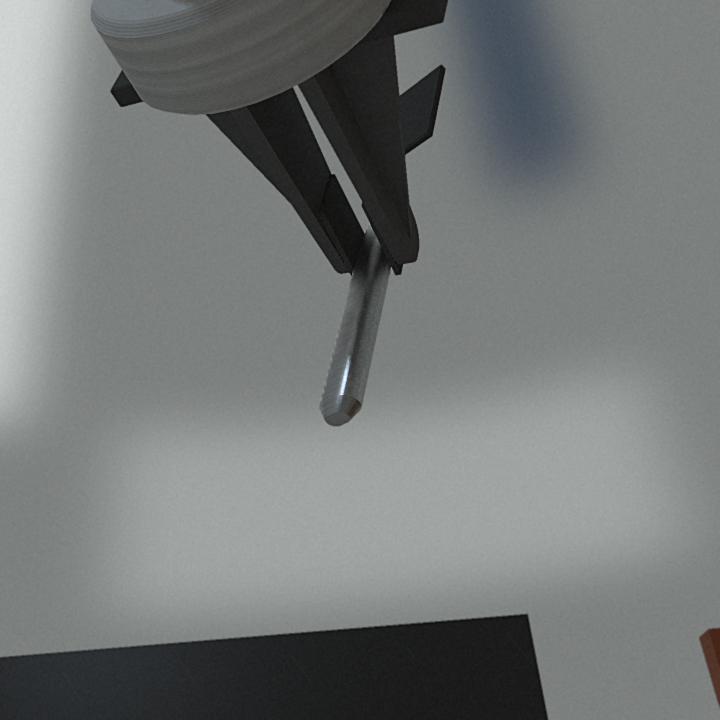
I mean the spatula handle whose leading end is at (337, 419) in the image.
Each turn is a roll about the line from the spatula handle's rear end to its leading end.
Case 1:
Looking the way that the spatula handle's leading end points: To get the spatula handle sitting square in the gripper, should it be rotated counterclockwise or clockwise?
Counterclockwise
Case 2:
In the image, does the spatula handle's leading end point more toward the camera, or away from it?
Toward
